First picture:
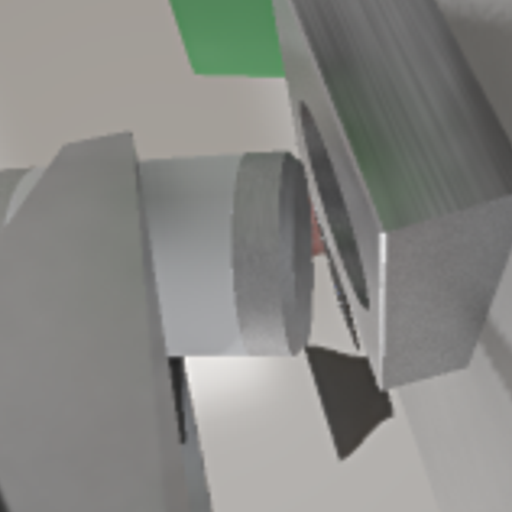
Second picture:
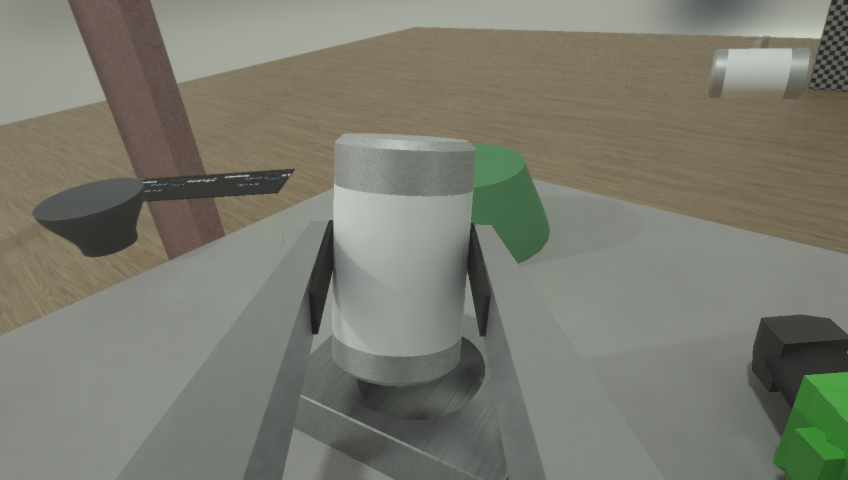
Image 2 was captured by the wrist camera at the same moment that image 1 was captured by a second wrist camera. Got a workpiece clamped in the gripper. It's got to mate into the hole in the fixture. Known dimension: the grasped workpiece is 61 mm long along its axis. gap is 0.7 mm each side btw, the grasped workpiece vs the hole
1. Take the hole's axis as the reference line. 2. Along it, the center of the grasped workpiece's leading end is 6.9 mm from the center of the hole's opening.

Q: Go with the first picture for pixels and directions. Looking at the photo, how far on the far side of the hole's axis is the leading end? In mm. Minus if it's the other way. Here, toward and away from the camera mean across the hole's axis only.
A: 1.8

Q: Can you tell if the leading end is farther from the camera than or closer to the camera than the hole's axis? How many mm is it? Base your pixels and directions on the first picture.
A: 1.8 mm farther

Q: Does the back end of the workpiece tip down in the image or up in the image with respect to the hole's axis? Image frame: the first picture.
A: up

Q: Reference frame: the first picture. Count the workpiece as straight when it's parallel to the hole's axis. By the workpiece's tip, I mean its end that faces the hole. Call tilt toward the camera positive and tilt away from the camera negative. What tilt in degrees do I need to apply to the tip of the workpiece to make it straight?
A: -9°

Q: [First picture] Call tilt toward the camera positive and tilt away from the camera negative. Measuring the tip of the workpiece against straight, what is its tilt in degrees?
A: +9°

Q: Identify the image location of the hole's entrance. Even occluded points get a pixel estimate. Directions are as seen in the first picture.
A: (332, 206)

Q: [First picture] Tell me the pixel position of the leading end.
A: (304, 253)

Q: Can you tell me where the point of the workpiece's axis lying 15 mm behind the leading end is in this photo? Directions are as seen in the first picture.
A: (220, 255)

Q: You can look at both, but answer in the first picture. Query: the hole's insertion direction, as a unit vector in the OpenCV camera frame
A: [0.95, -0.30, -0.14]

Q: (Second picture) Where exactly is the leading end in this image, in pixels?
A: (396, 357)

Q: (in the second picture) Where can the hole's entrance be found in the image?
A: (420, 369)

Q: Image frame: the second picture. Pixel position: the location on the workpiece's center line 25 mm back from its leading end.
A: (400, 273)

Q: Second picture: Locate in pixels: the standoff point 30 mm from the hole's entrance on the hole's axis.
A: (410, 284)

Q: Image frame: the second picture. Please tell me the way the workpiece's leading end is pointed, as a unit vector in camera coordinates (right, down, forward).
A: [-0.05, 0.97, 0.23]

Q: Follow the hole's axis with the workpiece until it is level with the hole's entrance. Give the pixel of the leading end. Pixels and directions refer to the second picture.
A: (399, 375)

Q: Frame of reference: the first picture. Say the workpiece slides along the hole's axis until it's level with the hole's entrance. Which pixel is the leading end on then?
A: (342, 241)

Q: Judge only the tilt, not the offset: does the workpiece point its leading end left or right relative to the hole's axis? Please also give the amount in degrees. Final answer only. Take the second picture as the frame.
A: 10° left
